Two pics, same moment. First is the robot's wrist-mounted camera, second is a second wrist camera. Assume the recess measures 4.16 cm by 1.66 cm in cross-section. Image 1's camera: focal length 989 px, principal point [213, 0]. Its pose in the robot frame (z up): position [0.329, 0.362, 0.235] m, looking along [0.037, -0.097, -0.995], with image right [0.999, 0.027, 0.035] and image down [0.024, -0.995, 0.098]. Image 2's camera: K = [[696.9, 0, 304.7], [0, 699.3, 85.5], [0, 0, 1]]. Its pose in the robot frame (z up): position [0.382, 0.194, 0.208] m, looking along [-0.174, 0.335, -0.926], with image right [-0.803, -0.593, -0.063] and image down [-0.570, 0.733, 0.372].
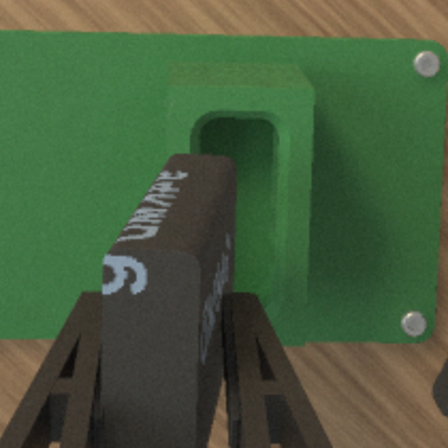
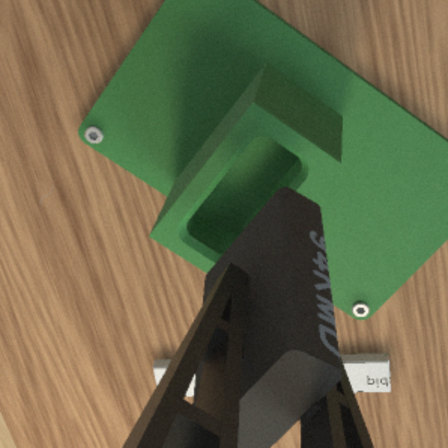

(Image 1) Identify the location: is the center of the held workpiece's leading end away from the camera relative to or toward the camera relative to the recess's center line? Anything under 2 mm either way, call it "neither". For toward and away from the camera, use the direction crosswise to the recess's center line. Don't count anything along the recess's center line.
neither
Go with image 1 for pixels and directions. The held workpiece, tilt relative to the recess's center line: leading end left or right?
Right
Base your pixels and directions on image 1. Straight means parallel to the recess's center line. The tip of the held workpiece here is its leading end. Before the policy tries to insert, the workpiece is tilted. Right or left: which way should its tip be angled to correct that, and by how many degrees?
Left, 9 degrees
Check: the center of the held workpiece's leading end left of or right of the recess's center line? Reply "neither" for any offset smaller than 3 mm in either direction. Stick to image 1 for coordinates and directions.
Left
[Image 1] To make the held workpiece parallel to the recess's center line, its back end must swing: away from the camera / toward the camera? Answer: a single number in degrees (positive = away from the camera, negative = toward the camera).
+1
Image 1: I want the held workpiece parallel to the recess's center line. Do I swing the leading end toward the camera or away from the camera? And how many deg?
Toward, 1°
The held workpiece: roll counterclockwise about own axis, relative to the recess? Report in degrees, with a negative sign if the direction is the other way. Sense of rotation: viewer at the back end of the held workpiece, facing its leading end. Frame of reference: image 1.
0
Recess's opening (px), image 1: [237, 218]
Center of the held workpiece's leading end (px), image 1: [199, 253]
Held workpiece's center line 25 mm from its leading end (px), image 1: [179, 305]
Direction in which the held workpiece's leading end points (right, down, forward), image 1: [0.12, -0.09, 0.99]
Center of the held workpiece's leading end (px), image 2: [261, 244]
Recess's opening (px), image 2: [241, 201]
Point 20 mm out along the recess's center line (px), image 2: [230, 241]
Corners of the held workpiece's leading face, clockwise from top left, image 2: [282, 183], [324, 207], [242, 300], [201, 279]
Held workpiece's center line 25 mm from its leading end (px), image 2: [262, 314]
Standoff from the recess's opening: 16.0 mm
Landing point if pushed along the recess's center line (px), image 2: [268, 212]
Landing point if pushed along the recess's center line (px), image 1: [197, 226]
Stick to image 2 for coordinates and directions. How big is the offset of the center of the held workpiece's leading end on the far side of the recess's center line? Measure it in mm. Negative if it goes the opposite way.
+1.6
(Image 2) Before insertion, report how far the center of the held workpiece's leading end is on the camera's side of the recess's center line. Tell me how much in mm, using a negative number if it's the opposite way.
-1.6
